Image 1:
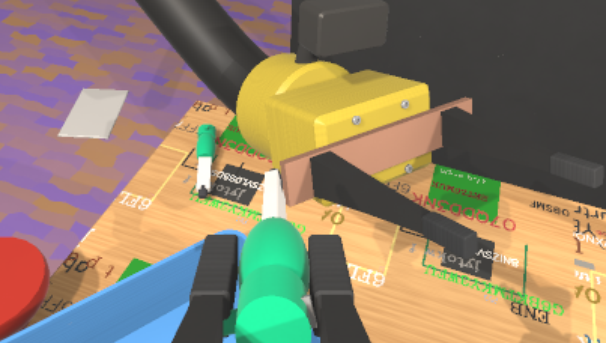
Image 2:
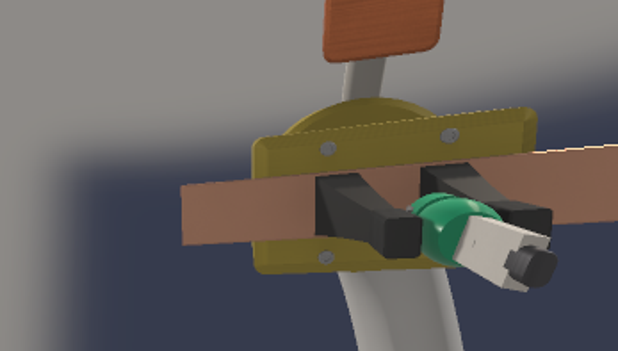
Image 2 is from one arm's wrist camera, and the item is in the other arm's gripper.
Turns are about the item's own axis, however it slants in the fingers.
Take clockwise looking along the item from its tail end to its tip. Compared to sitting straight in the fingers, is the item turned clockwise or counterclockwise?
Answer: counterclockwise

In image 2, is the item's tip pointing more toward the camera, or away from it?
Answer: toward

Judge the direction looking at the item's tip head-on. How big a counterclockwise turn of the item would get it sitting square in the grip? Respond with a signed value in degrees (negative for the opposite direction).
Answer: 15

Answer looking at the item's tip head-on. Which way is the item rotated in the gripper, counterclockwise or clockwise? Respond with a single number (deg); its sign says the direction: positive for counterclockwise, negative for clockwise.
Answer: -15
